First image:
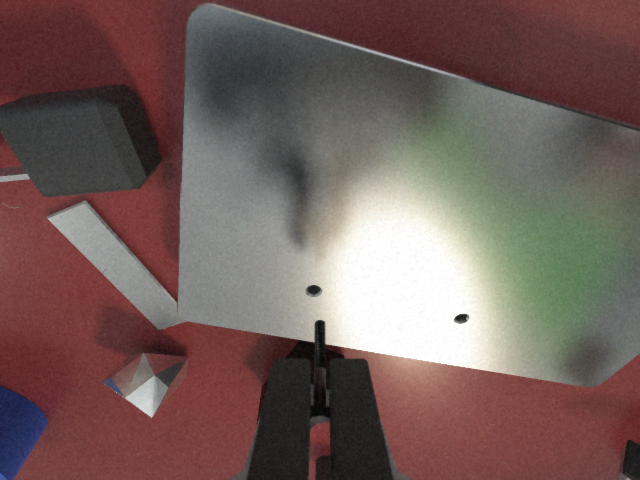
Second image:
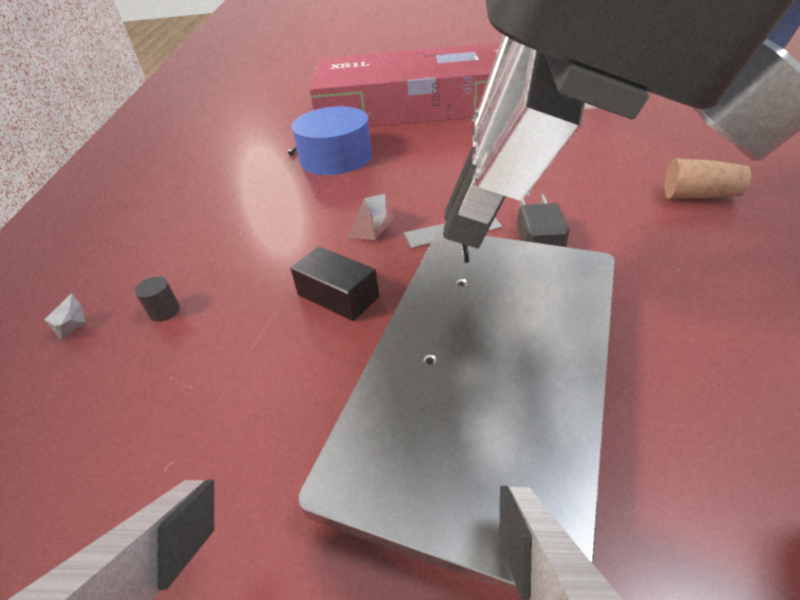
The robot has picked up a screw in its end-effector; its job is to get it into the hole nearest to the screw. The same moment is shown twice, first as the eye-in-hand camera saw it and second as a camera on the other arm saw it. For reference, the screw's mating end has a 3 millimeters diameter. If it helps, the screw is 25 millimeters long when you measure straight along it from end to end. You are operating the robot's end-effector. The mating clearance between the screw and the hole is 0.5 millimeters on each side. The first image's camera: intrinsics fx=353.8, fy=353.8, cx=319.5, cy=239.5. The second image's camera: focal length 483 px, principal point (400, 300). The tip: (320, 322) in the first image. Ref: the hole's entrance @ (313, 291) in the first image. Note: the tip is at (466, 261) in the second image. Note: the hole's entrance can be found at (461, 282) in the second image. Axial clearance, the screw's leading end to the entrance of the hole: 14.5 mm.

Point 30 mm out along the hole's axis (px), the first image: (311, 378)
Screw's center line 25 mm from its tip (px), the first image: (319, 418)
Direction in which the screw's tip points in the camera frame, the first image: [0.00, -0.68, 0.74]
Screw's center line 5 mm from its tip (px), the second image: (465, 252)
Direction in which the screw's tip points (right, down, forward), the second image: [0.19, 0.74, 0.65]
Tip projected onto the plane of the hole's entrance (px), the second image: (466, 285)
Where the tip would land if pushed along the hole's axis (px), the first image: (320, 286)
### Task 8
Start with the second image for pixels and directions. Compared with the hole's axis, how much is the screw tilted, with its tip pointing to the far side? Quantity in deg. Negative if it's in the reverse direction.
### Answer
0
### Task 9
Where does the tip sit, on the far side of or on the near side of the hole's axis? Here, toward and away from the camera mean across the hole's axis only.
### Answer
Near side
